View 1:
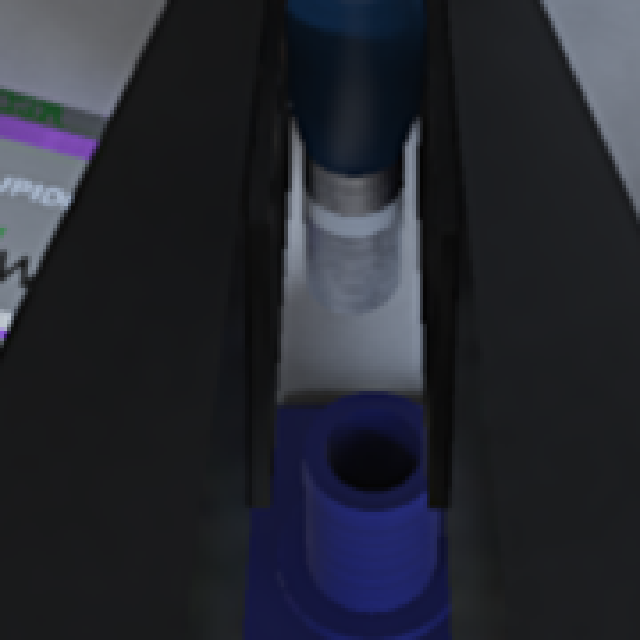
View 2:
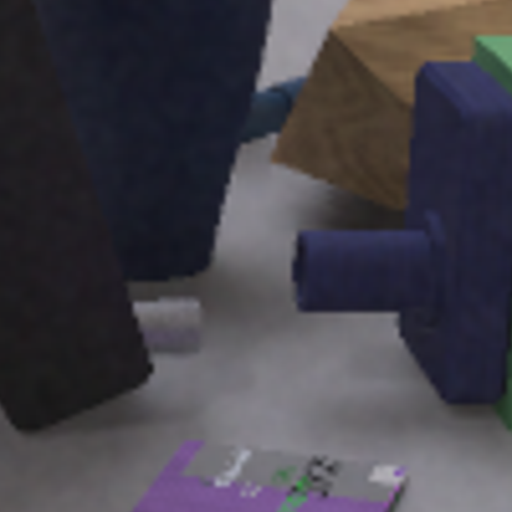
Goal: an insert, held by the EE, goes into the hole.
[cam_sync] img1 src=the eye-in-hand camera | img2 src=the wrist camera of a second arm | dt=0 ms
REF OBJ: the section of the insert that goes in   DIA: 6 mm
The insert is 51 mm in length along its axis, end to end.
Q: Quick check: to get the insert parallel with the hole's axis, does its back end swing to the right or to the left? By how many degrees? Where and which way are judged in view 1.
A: 0 degrees

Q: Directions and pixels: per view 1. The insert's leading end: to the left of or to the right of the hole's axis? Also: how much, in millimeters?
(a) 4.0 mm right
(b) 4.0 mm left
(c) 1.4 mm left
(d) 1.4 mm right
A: c

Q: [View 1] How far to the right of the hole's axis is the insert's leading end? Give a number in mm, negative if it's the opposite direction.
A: -1.4

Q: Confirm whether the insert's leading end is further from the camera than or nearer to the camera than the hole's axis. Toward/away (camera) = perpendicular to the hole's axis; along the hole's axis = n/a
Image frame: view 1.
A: further
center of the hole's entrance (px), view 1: (373,450)
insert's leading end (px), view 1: (352,276)
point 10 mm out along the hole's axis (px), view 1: (374,365)
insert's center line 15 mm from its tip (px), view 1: (354,124)
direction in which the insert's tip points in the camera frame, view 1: [-0.03, 0.64, 0.77]
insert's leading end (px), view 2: (199,327)
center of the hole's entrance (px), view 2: (300,272)
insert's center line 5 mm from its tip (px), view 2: (154,328)
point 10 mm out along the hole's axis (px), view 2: (211,273)
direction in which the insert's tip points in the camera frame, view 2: [0.99, -0.04, 0.14]
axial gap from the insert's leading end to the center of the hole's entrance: 11.4 mm
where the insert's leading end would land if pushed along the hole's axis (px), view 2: (300,325)
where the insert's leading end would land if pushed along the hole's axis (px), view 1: (352,375)
